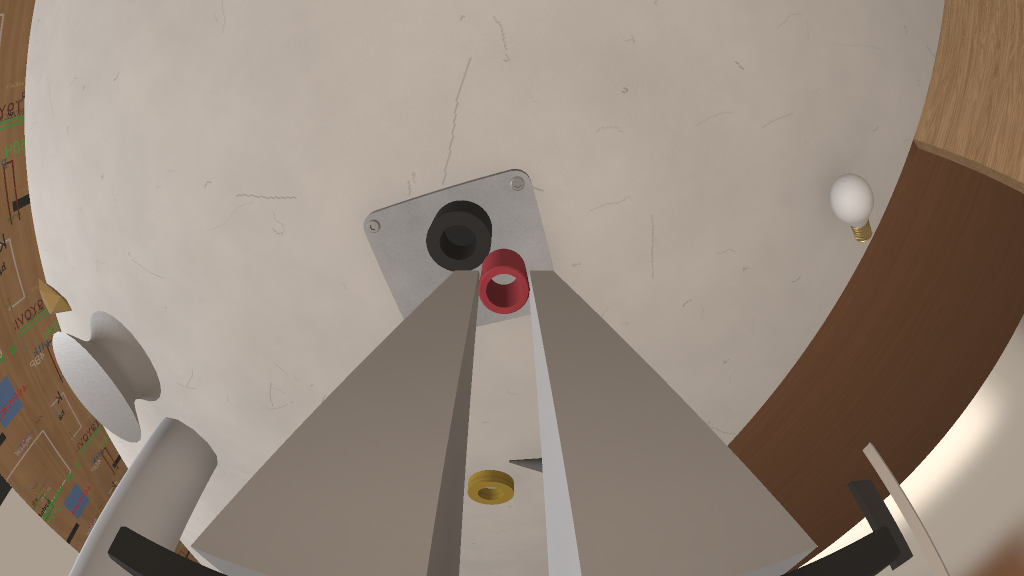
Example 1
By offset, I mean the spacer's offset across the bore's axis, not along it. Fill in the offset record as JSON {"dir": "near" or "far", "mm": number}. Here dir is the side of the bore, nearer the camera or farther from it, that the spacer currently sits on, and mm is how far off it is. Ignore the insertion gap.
{"dir": "near", "mm": 3.3}
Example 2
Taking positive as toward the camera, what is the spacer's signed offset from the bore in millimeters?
+3.3 mm
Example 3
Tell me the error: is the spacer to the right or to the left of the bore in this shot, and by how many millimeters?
To the right, 17.0 millimeters
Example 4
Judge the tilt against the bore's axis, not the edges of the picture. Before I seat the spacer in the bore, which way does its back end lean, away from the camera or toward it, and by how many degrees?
Toward the camera, by 9 degrees.
